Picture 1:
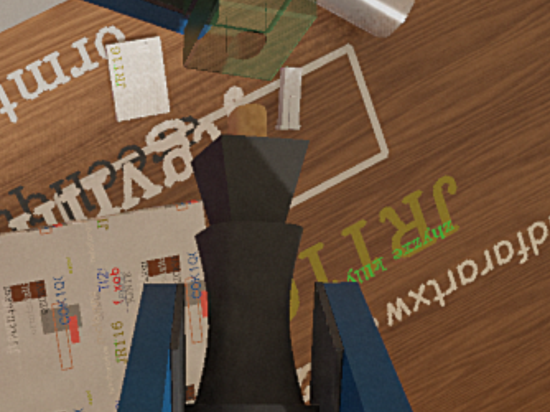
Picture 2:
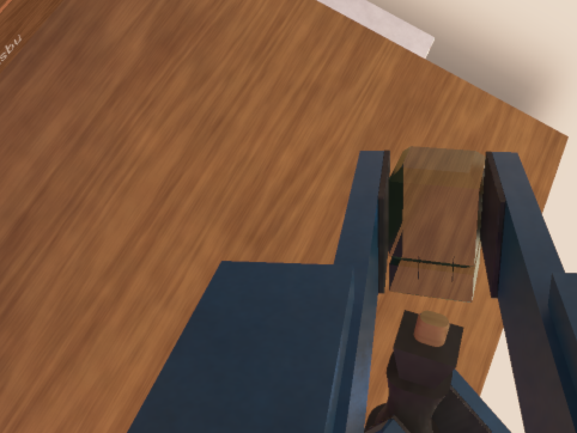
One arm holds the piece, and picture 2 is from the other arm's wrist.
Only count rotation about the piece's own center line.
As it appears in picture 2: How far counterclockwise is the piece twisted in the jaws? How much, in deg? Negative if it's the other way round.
+18.5
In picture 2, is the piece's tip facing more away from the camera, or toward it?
toward
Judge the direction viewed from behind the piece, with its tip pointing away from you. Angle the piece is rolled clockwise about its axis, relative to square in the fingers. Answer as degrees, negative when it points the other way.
+18.5
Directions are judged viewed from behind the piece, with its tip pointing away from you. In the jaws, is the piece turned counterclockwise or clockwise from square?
clockwise
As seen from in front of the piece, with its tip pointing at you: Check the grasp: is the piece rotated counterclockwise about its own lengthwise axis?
yes
